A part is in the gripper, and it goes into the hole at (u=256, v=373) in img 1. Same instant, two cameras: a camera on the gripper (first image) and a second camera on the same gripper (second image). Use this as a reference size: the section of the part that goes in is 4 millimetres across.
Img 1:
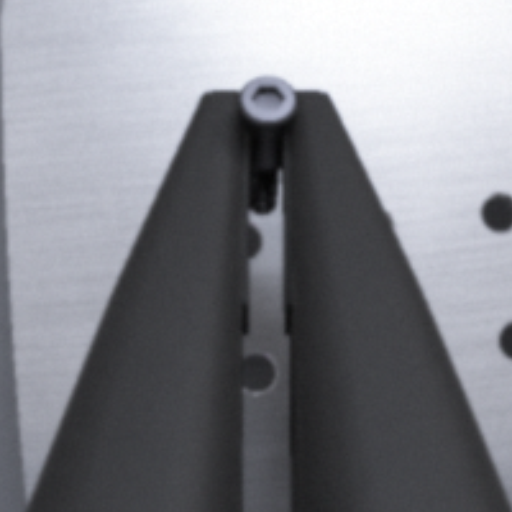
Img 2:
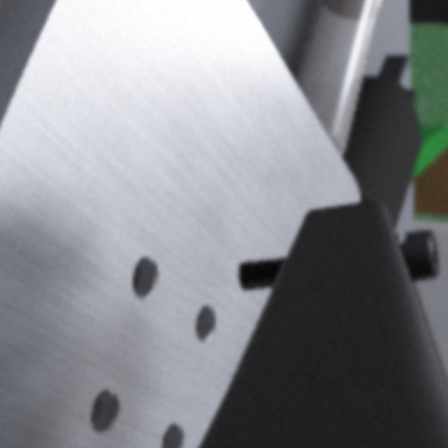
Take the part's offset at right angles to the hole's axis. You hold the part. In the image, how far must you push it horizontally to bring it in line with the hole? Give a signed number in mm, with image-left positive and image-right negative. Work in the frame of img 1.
+1 mm
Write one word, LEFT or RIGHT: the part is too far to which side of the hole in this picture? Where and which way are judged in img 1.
RIGHT
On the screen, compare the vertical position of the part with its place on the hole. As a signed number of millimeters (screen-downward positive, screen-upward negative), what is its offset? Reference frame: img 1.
-21 mm
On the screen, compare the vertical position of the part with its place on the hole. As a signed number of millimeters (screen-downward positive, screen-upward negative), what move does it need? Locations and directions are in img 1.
+21 mm
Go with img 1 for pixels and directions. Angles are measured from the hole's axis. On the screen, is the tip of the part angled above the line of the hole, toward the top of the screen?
No
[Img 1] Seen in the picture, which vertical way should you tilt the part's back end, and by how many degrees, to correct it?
Down, 15°
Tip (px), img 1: (262, 202)
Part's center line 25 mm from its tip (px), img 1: (268, 98)
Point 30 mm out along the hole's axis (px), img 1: (255, 371)
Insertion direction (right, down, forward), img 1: [0.01, 0.26, 0.96]
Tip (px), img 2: (242, 276)
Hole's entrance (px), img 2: (105, 412)
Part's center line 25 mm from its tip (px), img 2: (435, 253)
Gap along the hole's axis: 12 mm
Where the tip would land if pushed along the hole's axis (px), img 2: (162, 266)
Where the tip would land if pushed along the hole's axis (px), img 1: (262, 218)
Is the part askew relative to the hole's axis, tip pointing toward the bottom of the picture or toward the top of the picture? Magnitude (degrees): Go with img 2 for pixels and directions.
Down, 14°
